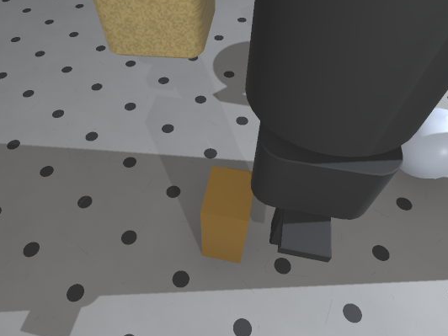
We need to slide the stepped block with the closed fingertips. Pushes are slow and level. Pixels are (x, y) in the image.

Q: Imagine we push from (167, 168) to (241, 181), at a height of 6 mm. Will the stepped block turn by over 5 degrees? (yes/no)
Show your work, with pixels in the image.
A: In the image, it goes mostly right.
The center of mass is at (228, 213). Projected to the push's height, it's at (226, 228).
The push's line passes above the center of mass.
Pushing right, above the center of mass, turns it clockwise.
Answer: yes
